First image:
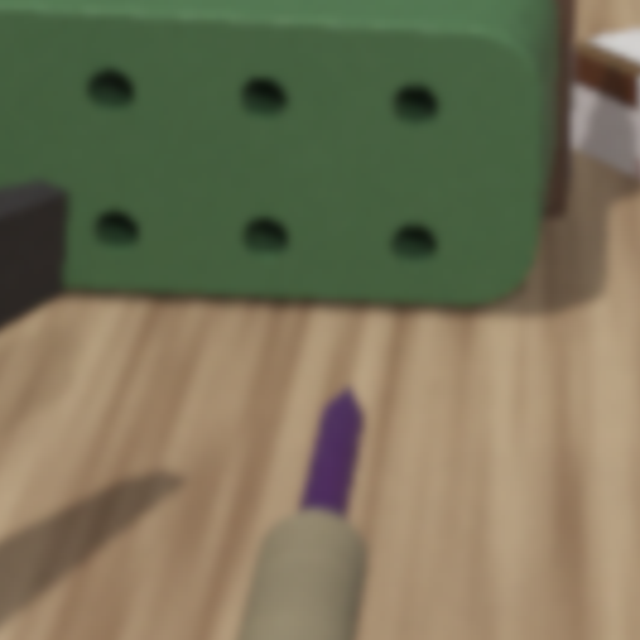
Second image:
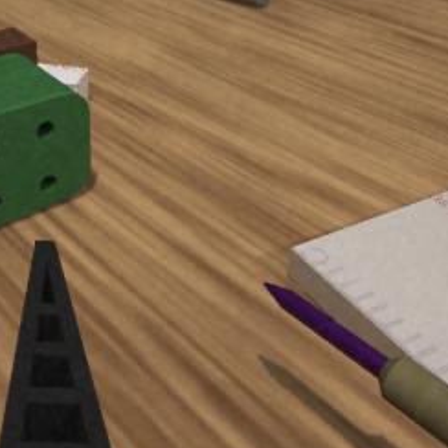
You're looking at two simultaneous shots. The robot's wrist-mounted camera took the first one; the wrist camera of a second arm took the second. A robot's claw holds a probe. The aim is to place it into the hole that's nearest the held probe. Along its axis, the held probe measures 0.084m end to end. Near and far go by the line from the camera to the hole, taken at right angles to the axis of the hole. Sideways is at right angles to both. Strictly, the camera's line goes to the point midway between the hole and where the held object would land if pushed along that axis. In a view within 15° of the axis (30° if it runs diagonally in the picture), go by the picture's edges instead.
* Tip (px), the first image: (349, 388)
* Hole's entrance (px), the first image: (415, 105)
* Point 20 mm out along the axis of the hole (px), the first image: (396, 158)
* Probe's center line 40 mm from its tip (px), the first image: (301, 616)
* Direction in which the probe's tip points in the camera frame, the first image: [-0.09, -0.34, 0.94]
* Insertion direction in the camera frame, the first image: [-0.04, -0.34, 0.94]
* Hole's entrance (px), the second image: (45, 130)
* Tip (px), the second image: (264, 282)
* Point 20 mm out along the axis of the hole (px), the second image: (80, 158)
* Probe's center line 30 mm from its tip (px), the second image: (389, 372)
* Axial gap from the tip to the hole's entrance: 88.1 mm
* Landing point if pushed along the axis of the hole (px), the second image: (56, 120)
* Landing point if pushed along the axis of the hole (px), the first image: (445, 90)
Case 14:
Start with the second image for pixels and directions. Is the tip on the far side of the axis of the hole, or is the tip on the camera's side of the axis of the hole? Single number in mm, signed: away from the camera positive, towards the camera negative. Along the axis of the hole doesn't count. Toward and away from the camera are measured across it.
+0.9
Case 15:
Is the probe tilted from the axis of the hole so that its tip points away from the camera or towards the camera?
Towards
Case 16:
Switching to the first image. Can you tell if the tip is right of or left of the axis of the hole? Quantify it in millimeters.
Right, 3.1 mm
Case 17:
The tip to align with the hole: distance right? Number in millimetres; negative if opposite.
-3.1
